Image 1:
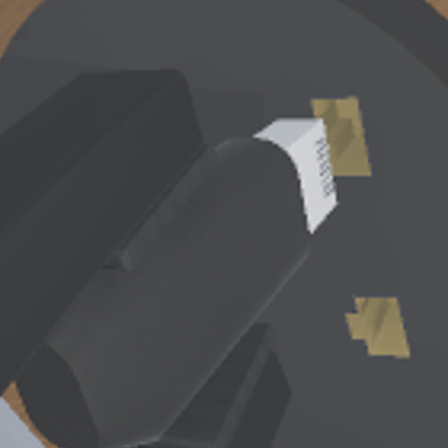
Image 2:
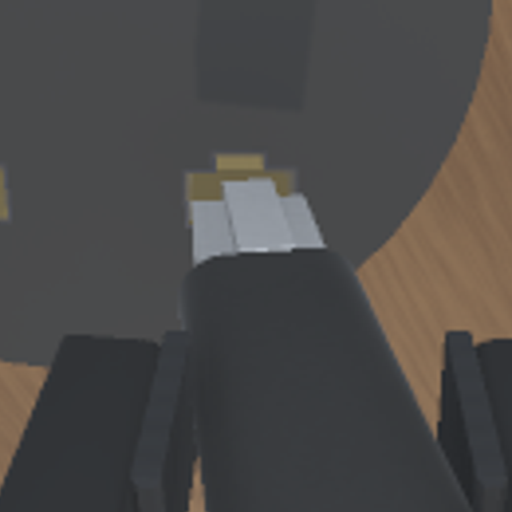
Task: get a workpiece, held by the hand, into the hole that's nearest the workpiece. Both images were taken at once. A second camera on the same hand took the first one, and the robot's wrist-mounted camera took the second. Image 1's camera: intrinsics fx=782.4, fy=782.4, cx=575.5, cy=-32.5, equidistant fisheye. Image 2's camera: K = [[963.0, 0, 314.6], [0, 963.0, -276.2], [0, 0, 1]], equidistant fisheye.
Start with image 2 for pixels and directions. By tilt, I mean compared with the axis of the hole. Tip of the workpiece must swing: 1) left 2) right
2
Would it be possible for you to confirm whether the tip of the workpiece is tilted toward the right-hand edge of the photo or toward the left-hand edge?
It is tilted toward the left-hand edge.
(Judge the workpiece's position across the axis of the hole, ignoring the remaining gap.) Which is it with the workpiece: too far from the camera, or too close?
Too close to the camera, 1.7 mm.
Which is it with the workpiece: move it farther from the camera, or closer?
Move it farther from the camera, 1.7 mm.
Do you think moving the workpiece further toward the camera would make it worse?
Yes
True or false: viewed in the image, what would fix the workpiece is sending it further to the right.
False
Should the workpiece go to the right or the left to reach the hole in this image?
The left
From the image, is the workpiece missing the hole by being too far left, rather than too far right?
No
